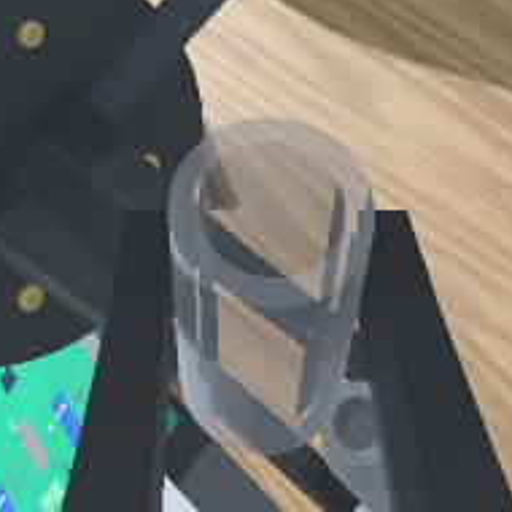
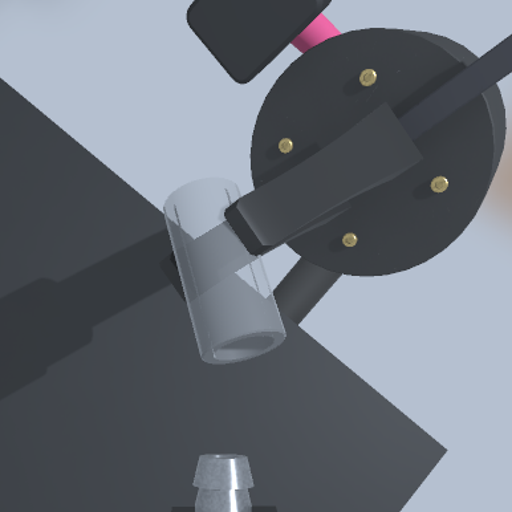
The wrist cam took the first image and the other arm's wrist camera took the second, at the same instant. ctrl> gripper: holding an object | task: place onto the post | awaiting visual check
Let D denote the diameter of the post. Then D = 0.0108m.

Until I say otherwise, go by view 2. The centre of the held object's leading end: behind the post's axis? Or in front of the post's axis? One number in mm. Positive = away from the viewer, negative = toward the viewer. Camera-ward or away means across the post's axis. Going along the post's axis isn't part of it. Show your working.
View 2: leading end at [244, 348], post at [223, 456]
View 1: leading end at [260, 368], post at [357, 422]
Let g be the gap along the axis, d the offset away from view 2's camera, and s the offset to the right in view 2
s ≈ 3.7 mm
In view 2 it looks 18.6 mm out along the axis: 1.0 g + 0.1 d = 18.6
In view 1 it looks 9.2 mm out along the axis: 0.35 g - 0.93 d - 0.12 s = 9.2
Solving: g = 18.9 mm, d = -3.2 mm
Answer: -3.2
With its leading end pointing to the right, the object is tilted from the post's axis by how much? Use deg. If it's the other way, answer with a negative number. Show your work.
Leading end at [244, 348]
30 mm back along its center line: [203, 208]
If it were straight, that would be at [243, 187]
The difference has a component of 40.8 px to the left
At about 5.22 px/mm, that's 40.8 / 5.22 = 7.8 mm
Its back end leans asin(7.8 / 30) = 15° that way, so its leading end points to the right
Answer: 15
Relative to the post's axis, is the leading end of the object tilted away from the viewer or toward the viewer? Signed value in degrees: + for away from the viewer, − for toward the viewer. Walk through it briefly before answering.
If it were straight, the object would be seen about 96° from end-on
It's seen about 107° from end-on
Its back end leans 107 - 96 = 11° away from the viewer, so its leading end points toward the viewer
Answer: -11
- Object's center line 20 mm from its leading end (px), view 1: [266, 274]
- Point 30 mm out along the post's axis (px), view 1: [275, 317]
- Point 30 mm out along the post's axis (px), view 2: [223, 291]
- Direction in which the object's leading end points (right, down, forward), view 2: [0.24, 0.90, -0.36]
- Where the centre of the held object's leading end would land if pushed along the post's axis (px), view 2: [244, 458]
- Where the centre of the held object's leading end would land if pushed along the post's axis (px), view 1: [313, 428]
